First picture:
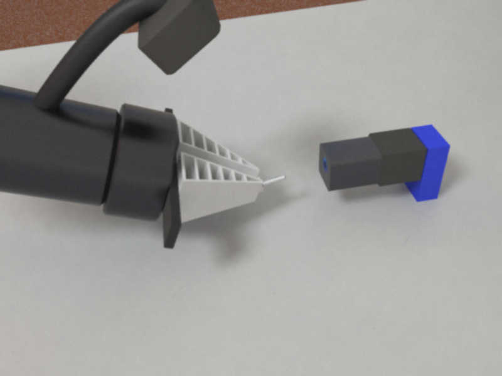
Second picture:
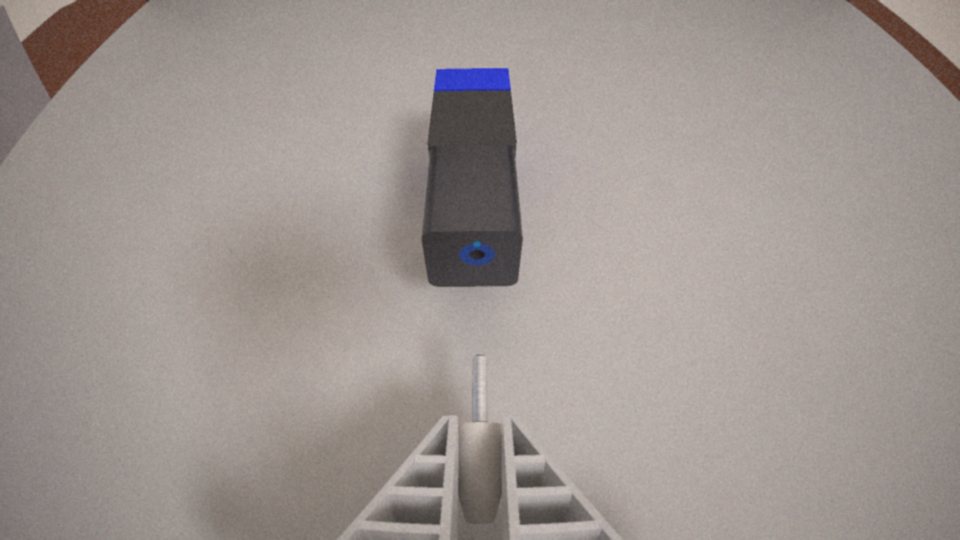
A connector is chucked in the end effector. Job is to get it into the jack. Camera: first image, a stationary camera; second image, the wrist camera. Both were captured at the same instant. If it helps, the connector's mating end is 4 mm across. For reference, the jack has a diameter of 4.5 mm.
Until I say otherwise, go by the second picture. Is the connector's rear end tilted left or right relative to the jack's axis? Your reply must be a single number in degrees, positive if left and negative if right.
1
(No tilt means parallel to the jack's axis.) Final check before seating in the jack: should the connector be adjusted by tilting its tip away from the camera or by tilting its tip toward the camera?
It should be adjusted by tilting its tip 12° away from the camera.
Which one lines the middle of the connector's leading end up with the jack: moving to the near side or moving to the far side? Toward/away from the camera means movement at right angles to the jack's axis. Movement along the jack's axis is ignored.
Near side
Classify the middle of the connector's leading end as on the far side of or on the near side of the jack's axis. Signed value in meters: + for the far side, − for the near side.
0.0049
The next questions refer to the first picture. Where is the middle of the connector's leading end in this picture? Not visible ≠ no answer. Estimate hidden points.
x=285, y=176
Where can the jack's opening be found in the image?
x=325, y=164
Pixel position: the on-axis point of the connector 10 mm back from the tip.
x=272, y=180
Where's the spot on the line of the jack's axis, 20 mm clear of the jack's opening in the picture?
x=298, y=168
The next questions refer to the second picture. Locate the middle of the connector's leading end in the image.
x=479, y=355
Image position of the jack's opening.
x=477, y=254
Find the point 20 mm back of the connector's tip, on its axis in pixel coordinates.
x=479, y=431
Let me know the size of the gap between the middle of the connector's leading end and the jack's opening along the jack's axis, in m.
0.0293 m
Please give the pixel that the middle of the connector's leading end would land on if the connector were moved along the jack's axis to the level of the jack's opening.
x=478, y=264
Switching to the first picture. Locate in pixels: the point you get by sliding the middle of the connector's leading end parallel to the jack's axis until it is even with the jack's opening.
x=325, y=170
